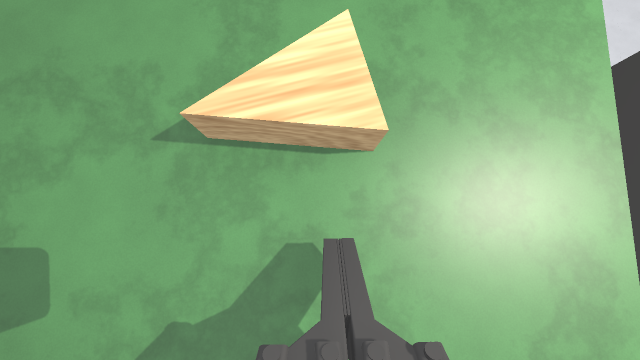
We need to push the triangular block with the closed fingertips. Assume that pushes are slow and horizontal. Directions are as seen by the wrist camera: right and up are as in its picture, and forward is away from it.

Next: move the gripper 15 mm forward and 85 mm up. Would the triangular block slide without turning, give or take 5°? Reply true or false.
false

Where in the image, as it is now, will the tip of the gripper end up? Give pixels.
[336, 65]

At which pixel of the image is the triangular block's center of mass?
[307, 98]

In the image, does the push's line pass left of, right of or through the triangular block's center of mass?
Right of it
